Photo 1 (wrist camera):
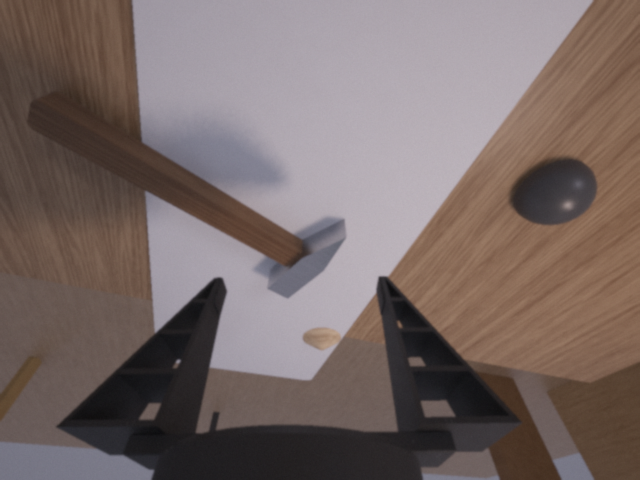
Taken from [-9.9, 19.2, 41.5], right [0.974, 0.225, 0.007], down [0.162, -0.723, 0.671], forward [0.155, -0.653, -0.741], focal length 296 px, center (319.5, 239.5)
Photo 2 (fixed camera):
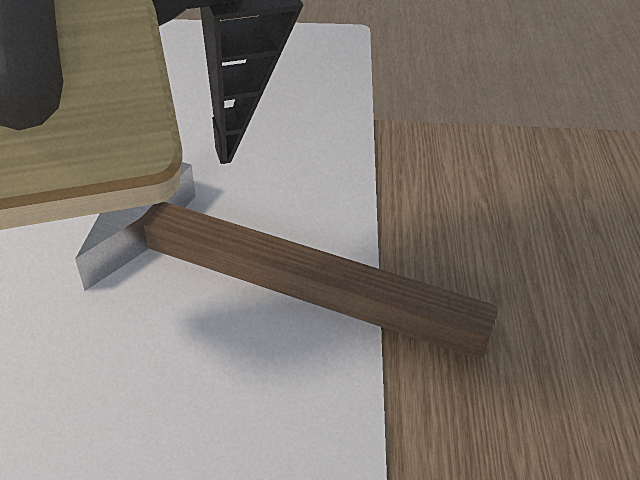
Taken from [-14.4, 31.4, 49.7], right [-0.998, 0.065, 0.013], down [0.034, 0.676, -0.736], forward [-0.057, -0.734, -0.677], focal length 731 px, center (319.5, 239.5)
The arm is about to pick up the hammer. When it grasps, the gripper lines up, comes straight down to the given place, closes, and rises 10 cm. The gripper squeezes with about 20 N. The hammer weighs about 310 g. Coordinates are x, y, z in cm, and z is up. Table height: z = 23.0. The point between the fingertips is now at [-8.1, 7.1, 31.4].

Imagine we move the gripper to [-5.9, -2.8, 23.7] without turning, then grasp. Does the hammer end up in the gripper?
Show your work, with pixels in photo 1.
Open fingertips: [266, 289] and [350, 288]
Their height above the table: 0.7 cm
Way in: clear.
The fingers overlap it by 1.5 cm from their tips.
They only catch its edge, so the first finger pushes it aside.
Answer: No.

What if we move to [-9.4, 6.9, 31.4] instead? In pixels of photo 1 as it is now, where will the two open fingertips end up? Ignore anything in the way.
[199, 282] and [352, 281]

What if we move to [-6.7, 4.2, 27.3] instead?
[258, 267] and [372, 266]

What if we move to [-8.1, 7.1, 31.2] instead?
[226, 280] and [376, 279]

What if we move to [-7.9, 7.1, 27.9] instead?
[241, 239] and [371, 238]

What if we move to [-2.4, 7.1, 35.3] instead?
[332, 367] and [506, 365]

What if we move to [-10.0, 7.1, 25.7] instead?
[215, 212] and [336, 211]

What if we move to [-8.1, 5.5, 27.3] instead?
[239, 250] and [359, 249]

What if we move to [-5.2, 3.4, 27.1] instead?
[278, 275] and [387, 274]
